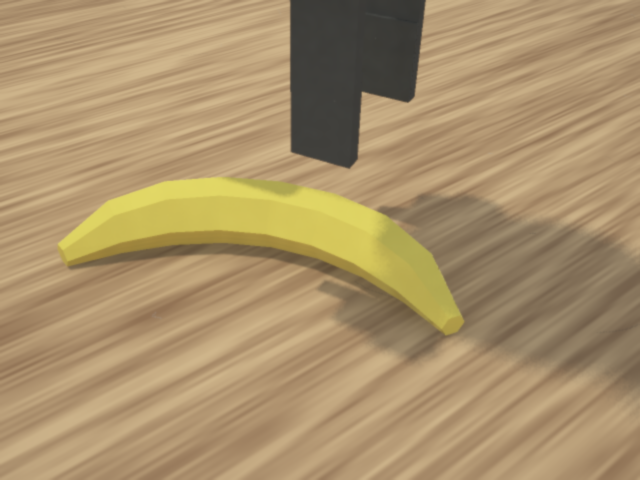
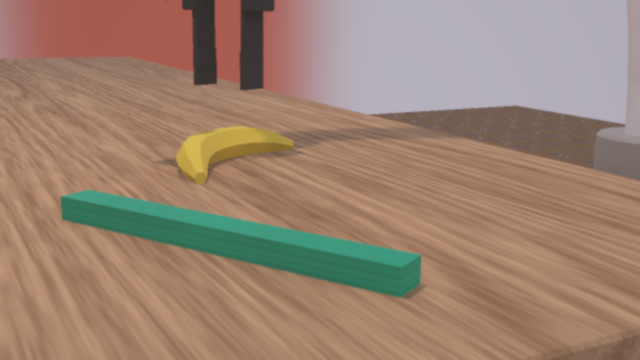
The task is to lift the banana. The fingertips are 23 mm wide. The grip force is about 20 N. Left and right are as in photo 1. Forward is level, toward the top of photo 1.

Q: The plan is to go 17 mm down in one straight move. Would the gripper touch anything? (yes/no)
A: no
